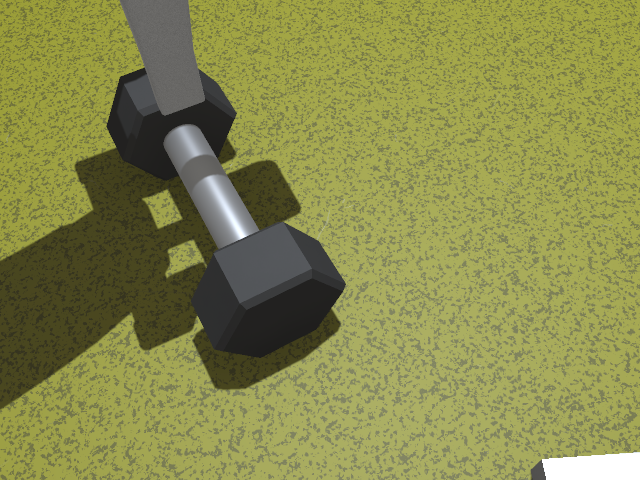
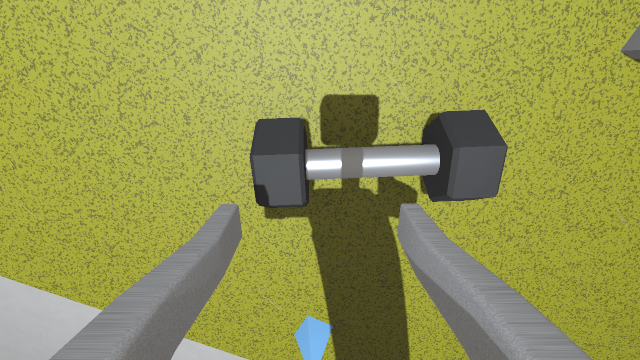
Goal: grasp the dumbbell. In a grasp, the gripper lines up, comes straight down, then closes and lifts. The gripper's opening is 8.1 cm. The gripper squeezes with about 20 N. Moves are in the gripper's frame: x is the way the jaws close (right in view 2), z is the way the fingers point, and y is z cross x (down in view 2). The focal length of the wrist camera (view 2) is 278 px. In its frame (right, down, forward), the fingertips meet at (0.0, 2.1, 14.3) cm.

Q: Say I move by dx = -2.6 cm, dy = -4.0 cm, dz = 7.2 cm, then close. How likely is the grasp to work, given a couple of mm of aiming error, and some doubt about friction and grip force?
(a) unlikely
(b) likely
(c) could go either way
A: a

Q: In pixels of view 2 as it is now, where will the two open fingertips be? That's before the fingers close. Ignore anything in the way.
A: (224, 119) and (340, 118)

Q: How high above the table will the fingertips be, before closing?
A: 4.4 cm

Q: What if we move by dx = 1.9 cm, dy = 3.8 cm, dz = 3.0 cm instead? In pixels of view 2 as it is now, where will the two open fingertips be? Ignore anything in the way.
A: (287, 248) and (409, 248)

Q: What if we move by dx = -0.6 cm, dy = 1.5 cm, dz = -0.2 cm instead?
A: (231, 249) and (384, 248)
